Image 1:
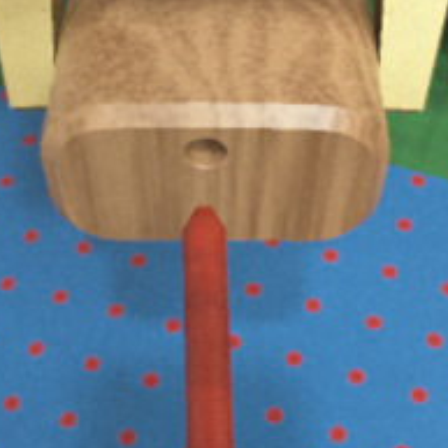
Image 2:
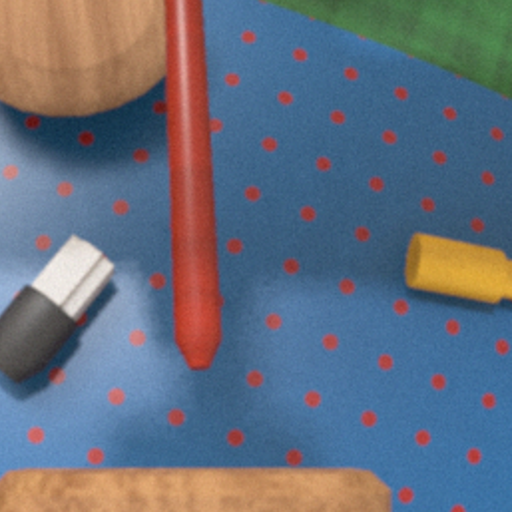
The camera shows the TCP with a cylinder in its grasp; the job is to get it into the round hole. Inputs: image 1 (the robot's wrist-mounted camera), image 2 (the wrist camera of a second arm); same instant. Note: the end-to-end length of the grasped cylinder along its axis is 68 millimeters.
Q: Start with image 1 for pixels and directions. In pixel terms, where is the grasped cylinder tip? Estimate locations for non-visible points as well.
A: [203, 209]
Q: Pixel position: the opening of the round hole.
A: [205, 153]
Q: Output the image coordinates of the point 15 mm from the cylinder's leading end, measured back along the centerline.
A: [207, 346]
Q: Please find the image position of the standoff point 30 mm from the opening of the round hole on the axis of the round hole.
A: [199, 397]
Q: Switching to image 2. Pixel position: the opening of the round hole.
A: [199, 473]
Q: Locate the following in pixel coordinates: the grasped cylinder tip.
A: [199, 368]
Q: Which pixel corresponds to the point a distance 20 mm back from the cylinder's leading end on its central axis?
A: [191, 173]
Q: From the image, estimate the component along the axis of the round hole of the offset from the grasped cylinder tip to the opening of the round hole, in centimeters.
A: 1.0
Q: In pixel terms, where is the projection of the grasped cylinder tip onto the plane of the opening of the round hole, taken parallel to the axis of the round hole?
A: [199, 473]
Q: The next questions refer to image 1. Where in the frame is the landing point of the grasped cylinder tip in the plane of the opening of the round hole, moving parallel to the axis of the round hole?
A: [205, 140]
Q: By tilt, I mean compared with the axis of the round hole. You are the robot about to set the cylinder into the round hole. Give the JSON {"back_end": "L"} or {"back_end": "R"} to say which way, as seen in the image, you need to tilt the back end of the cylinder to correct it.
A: {"back_end": "L"}
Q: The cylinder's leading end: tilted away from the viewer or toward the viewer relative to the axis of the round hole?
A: Toward
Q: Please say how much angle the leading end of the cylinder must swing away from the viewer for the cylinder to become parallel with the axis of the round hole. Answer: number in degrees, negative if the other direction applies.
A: 8
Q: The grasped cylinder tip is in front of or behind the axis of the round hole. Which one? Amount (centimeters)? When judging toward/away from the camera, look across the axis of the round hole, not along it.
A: 0.2 cm in front
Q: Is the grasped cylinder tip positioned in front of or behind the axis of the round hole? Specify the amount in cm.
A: 0.2 cm in front
